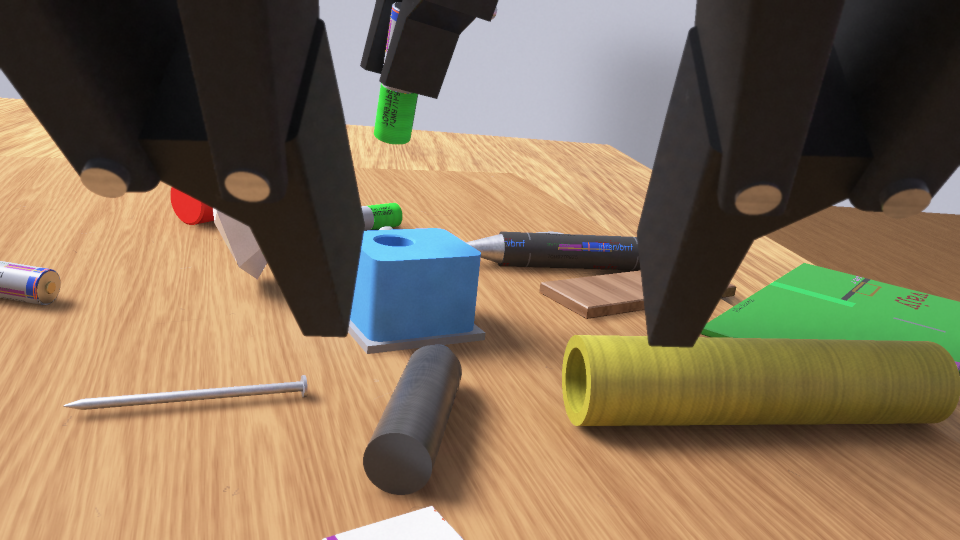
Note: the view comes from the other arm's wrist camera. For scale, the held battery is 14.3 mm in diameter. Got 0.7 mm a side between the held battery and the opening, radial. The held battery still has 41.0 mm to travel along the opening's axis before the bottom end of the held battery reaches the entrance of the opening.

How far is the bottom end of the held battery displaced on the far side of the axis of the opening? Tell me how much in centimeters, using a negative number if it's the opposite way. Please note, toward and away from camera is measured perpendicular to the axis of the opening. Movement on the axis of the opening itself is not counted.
0.14
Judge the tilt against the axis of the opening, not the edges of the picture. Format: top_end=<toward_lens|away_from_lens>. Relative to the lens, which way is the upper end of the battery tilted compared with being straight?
top_end=toward_lens
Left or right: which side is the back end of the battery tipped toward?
Right
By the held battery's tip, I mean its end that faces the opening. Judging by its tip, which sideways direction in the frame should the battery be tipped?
Right
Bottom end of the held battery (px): (392, 137)
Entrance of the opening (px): (394, 240)
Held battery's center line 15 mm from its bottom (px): (397, 100)
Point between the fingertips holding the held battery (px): (397, 82)
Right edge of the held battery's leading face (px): (410, 140)
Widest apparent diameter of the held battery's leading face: 37 px
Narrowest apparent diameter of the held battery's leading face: 15 px
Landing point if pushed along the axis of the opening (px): (385, 238)
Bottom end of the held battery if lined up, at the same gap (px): (401, 138)
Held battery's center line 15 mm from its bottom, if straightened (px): (394, 97)
